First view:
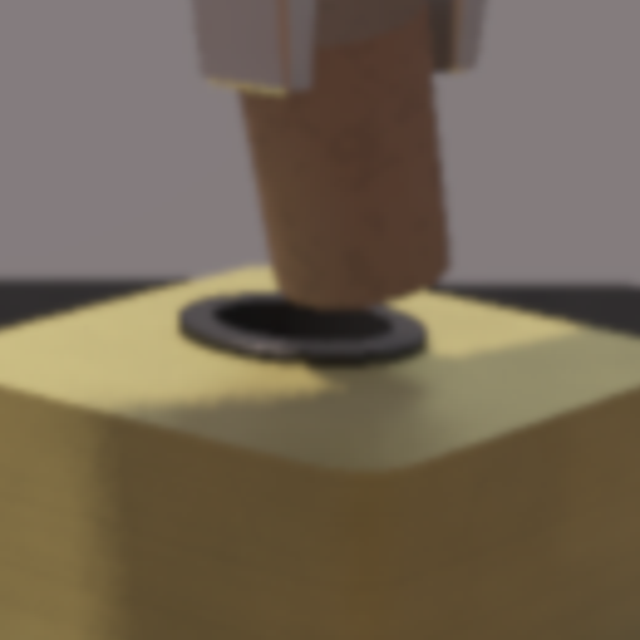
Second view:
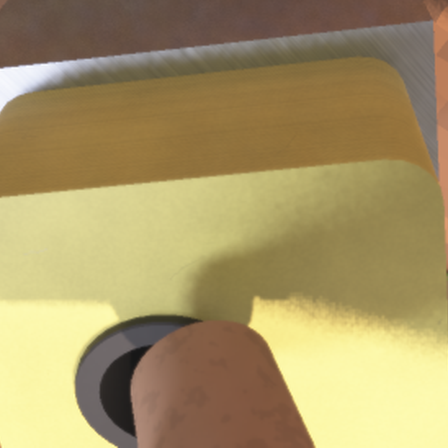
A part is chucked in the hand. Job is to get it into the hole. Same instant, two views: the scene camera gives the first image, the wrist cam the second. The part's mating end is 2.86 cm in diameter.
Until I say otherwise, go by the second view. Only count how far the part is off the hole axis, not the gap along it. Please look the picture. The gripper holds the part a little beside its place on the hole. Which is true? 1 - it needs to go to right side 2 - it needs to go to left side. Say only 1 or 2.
2
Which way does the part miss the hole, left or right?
right
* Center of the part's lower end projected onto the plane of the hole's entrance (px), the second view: (207, 327)
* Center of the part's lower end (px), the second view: (203, 378)
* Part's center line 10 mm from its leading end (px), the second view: (215, 420)
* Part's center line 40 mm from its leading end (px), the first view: (327, 24)
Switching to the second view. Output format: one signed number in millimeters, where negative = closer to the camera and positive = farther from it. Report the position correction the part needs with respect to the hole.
19.7
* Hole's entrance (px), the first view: (302, 320)
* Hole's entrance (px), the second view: (167, 396)
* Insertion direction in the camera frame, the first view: [-0.04, 1.00, 0.07]
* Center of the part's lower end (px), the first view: (362, 268)
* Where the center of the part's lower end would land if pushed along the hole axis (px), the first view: (357, 353)
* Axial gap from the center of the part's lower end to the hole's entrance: 13.2 mm
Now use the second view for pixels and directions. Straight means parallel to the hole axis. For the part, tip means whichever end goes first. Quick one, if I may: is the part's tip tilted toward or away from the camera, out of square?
Away
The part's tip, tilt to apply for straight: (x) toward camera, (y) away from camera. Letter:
x
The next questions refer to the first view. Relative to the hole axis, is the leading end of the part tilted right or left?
Right
